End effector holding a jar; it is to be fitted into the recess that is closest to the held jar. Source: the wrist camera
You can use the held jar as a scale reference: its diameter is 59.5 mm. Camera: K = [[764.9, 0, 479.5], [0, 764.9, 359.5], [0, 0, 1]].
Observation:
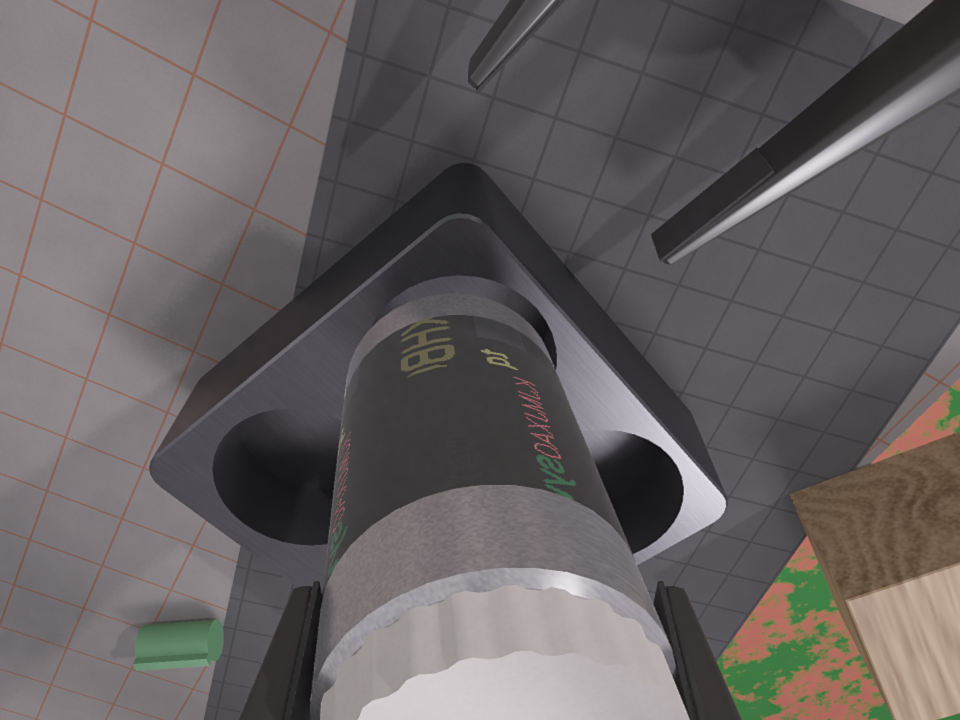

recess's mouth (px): (460, 363)
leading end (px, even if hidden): (450, 386)
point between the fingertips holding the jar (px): (488, 609)
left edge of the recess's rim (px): (364, 358)
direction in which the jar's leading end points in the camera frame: [-0.10, -0.45, 0.89]
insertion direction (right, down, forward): [0.00, -0.51, 0.86]
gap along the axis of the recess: 26.8 mm
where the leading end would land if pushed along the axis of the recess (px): (453, 341)
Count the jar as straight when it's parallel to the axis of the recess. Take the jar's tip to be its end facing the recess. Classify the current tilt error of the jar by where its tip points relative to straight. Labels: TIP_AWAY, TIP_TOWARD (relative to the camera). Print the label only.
TIP_AWAY
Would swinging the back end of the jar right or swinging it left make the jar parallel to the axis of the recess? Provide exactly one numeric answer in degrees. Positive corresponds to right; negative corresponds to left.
-6
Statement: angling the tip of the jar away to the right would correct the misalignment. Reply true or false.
true
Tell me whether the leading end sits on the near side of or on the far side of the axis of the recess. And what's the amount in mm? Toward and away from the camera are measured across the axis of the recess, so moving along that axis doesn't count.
8.1 mm to the near side
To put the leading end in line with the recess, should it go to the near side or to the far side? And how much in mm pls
8.1 mm to the far side
